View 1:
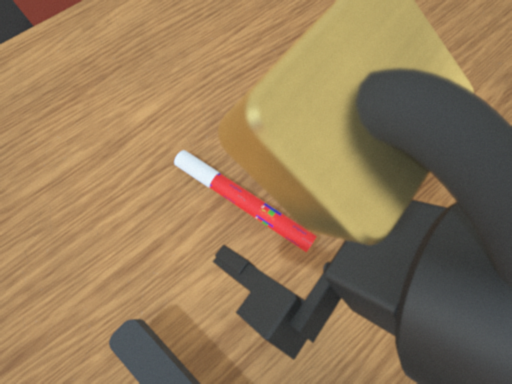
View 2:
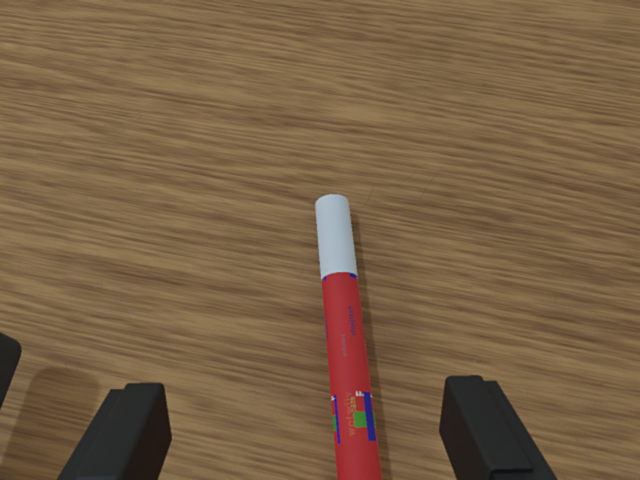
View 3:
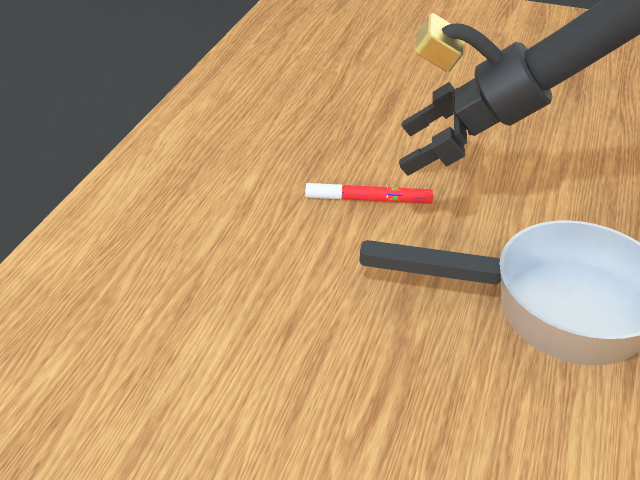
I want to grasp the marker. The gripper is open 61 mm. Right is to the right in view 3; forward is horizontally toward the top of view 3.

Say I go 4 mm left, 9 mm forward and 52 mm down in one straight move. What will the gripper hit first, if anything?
Nothing
